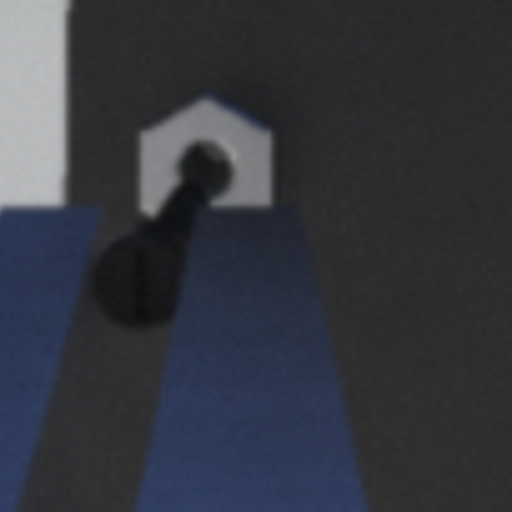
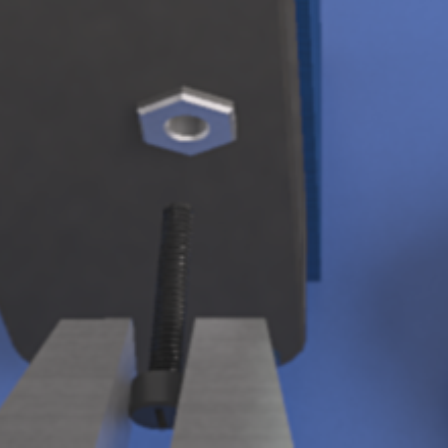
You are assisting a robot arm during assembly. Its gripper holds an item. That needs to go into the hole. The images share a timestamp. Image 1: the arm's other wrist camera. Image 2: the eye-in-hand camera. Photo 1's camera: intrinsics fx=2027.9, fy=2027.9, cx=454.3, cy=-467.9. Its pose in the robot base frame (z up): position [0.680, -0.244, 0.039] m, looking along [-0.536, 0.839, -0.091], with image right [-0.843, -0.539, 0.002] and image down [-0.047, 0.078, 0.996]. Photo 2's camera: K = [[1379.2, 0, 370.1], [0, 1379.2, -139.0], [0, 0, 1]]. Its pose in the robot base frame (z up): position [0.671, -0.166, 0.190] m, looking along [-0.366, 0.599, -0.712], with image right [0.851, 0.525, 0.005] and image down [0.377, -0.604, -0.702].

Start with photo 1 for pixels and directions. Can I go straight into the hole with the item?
Yes. It's lined up and straight, so push it straight in.
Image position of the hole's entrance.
(205, 169)
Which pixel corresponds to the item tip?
(189, 201)
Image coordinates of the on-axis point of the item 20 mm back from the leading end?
(141, 283)
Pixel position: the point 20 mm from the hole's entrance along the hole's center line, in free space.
(163, 240)
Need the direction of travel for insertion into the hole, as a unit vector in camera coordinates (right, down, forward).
[0.01, 0.09, 1.00]
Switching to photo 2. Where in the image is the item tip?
(178, 209)
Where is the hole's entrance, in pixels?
(186, 128)
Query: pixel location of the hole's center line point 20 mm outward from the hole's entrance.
(171, 315)
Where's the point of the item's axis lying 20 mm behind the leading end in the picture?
(161, 416)
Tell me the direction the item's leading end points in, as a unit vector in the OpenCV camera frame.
[-0.02, -0.71, 0.70]
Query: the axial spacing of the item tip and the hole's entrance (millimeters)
9.3 mm
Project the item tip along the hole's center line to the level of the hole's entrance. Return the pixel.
(185, 127)
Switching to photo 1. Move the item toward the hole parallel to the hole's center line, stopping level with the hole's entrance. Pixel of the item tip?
(207, 170)
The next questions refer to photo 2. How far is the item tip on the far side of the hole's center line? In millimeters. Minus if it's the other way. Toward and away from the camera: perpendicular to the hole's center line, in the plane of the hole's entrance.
-0.1
